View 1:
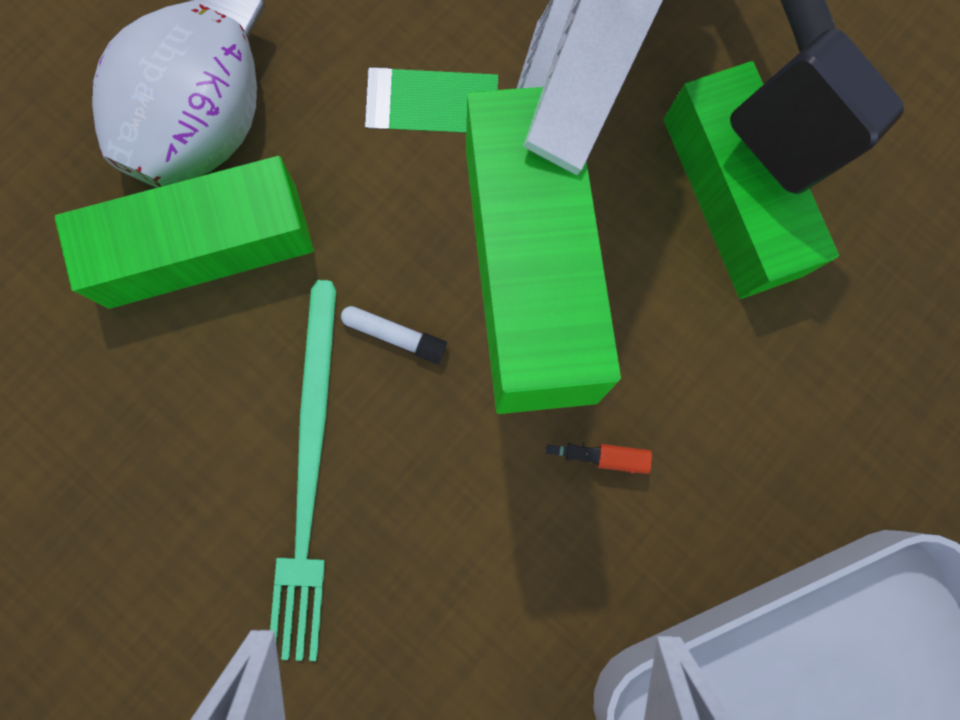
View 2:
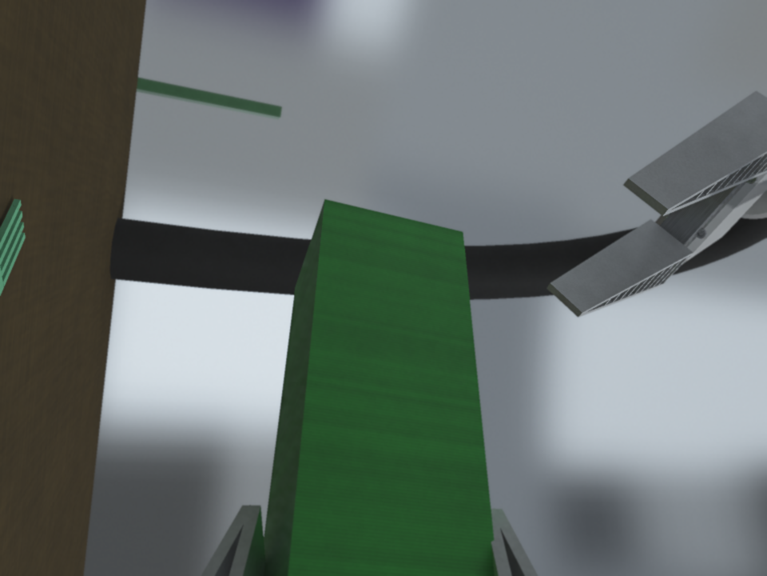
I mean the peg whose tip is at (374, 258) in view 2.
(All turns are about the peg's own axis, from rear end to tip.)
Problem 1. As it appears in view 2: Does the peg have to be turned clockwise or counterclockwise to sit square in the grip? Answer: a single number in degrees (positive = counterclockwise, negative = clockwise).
17
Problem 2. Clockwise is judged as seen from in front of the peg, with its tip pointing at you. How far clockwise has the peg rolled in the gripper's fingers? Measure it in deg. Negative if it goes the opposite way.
-17
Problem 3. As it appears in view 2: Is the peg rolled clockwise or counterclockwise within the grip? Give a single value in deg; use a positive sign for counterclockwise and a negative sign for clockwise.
-17
